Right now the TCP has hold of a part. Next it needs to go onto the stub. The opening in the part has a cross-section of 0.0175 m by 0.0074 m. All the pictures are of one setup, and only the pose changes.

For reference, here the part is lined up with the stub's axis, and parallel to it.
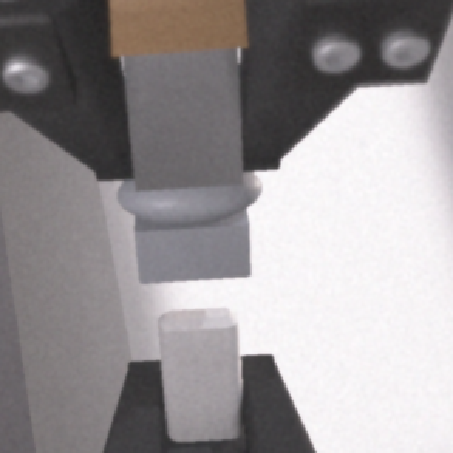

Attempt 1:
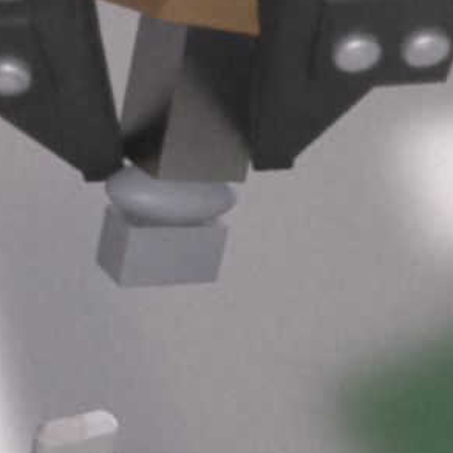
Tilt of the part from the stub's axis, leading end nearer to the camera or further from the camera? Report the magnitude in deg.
0°

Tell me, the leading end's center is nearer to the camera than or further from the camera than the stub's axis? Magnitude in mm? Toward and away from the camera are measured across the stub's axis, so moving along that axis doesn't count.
Further, 9.3 mm

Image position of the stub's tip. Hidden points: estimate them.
(78, 421)

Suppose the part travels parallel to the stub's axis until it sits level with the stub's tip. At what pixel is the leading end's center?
(131, 400)

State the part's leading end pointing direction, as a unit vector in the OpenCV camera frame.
[-0.20, 0.96, 0.19]

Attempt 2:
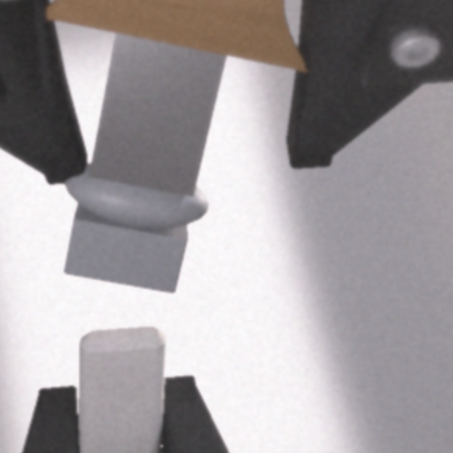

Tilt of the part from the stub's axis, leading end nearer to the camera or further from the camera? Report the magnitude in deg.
Nearer, 2°

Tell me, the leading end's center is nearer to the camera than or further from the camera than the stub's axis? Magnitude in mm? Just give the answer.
Further, 8.0 mm

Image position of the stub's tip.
(123, 332)

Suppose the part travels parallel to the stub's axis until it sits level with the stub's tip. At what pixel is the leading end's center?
(120, 307)

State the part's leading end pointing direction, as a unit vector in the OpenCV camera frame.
[-0.21, 0.94, 0.28]

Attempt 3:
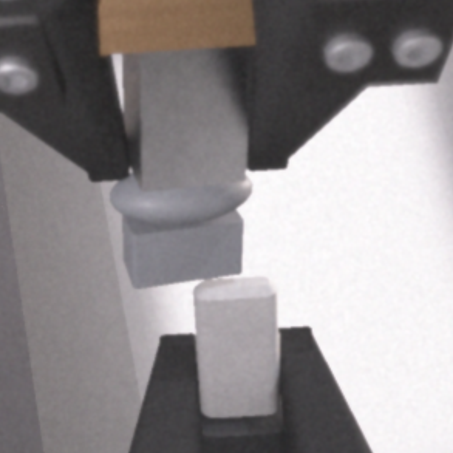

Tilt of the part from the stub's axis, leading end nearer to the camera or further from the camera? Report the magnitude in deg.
Nearer, 1°

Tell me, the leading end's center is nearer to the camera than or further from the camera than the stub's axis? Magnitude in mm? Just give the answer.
Further, 2.5 mm

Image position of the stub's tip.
(234, 282)

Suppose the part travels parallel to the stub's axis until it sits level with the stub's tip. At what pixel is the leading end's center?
(182, 277)

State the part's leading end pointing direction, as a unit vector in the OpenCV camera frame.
[0.00, 0.94, 0.34]

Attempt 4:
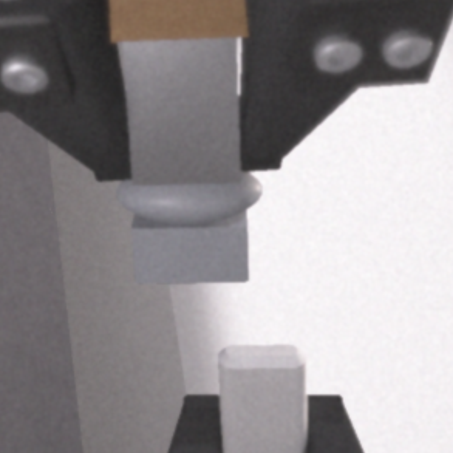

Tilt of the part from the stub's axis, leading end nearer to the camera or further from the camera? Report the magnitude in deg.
Nearer, 4°

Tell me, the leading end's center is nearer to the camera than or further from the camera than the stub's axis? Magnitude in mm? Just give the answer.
Further, 9.7 mm

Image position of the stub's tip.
(261, 350)

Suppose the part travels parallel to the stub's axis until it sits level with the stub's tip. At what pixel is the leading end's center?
(196, 318)

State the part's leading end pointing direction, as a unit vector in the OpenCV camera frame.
[0.05, 0.95, 0.30]

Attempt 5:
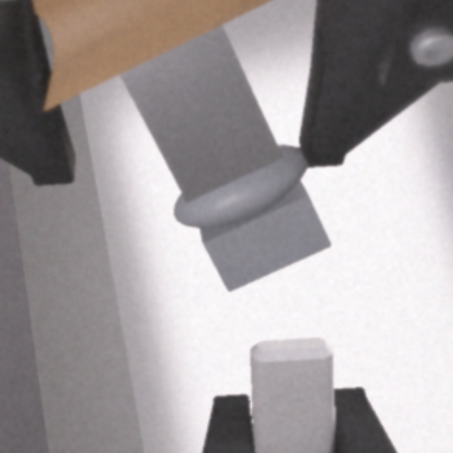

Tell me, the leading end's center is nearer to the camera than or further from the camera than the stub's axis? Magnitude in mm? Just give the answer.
Further, 3.3 mm

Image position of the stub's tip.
(291, 343)

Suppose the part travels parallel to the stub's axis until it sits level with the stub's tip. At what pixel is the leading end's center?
(277, 332)

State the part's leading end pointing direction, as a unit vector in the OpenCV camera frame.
[0.44, 0.86, 0.27]

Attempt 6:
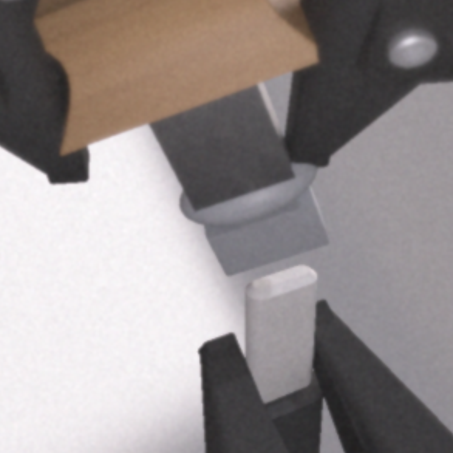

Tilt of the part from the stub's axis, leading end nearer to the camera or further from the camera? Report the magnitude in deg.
Further, 13°

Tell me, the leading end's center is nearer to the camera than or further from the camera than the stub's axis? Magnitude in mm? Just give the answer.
Nearer, 1.2 mm

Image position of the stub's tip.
(281, 276)

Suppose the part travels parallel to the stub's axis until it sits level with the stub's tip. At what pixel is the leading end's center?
(272, 279)

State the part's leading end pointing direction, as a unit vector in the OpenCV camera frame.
[0.38, 0.76, 0.53]

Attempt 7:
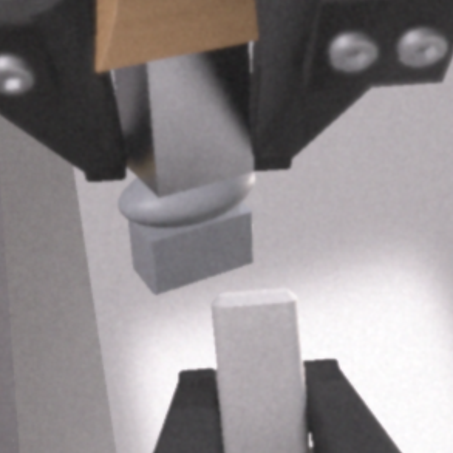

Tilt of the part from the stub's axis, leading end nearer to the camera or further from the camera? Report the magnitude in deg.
Further, 22°

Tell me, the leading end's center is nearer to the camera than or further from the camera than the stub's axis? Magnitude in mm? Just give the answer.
Further, 3.0 mm

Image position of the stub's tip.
(253, 292)

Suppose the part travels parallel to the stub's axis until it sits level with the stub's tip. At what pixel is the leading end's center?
(195, 292)

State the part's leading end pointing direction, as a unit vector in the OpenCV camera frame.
[0.07, 0.93, 0.36]
